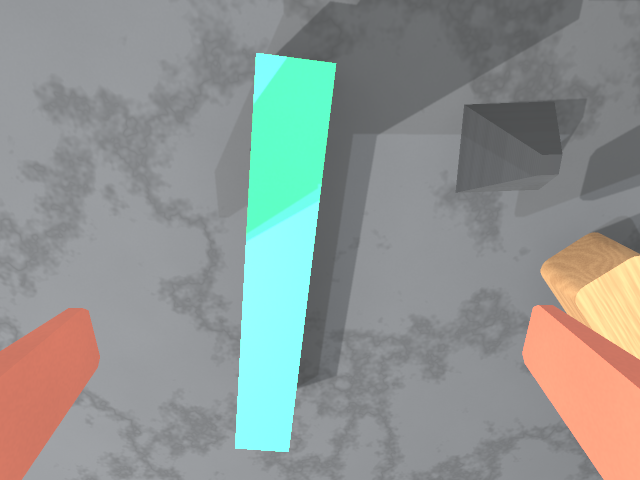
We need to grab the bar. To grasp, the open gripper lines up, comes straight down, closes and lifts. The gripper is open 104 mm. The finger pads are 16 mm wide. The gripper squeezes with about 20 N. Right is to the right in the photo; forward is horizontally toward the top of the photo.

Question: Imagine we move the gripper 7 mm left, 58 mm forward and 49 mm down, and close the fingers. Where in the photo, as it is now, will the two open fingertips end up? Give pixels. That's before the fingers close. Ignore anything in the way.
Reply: [113, 73] and [458, 75]

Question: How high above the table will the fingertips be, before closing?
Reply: 9 mm

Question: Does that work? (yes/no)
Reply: yes

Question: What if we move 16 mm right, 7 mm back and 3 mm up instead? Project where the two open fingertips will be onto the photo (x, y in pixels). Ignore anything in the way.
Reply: [161, 365] and [595, 361]

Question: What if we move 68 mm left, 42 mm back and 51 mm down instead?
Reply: [8, 349] and [272, 347]
